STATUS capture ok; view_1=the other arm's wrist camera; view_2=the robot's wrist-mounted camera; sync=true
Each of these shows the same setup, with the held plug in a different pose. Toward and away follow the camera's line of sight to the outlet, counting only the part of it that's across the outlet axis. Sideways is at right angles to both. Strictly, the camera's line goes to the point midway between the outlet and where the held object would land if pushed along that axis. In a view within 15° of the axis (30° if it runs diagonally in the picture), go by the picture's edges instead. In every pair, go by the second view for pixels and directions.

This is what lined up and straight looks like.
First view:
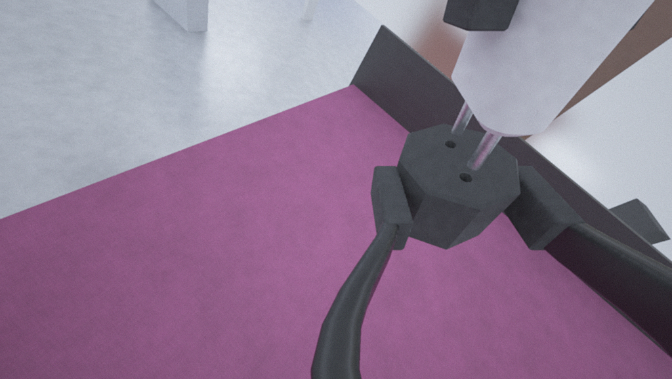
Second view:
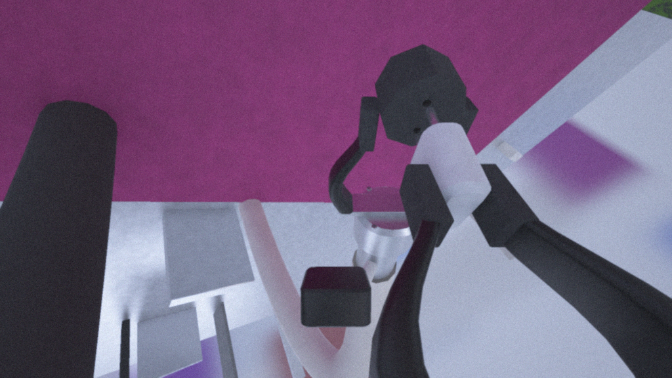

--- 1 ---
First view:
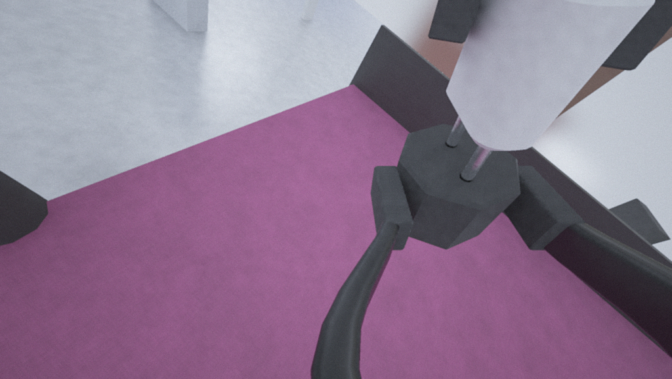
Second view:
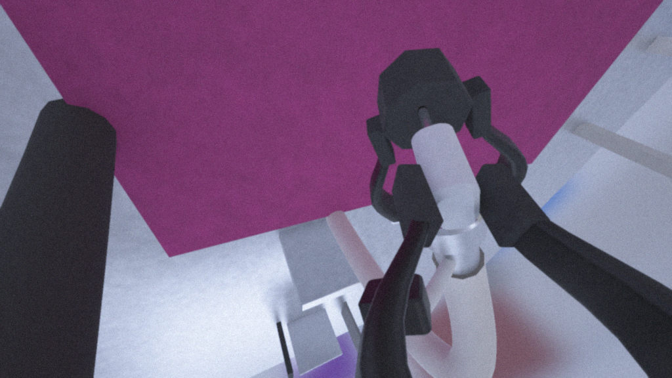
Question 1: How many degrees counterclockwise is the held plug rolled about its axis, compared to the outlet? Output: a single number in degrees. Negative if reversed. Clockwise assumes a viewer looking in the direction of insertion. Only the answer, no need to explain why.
0.0
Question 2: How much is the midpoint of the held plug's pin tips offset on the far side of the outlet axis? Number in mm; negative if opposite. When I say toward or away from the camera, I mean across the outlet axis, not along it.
0.1
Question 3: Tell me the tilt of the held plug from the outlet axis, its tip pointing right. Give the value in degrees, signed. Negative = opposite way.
-0.1
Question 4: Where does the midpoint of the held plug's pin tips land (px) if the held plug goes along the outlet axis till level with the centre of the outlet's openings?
(425, 123)

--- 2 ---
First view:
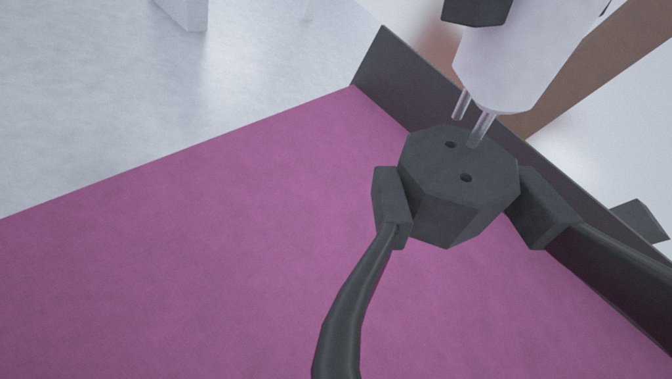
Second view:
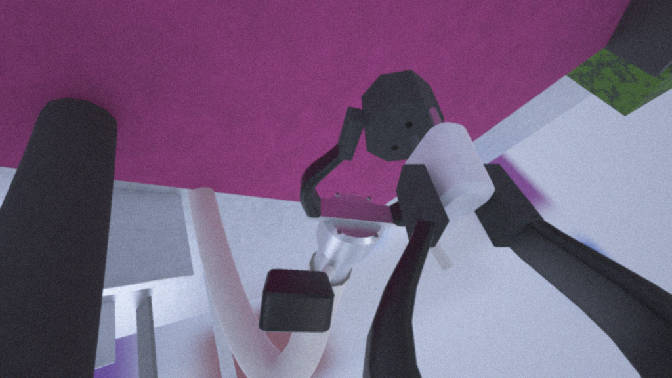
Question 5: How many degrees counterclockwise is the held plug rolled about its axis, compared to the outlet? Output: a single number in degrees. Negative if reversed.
-0.4
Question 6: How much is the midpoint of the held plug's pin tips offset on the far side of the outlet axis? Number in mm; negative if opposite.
-7.6
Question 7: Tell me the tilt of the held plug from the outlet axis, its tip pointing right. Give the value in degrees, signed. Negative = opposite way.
0.0
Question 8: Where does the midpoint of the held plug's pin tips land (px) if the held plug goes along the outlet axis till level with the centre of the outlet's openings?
(421, 120)
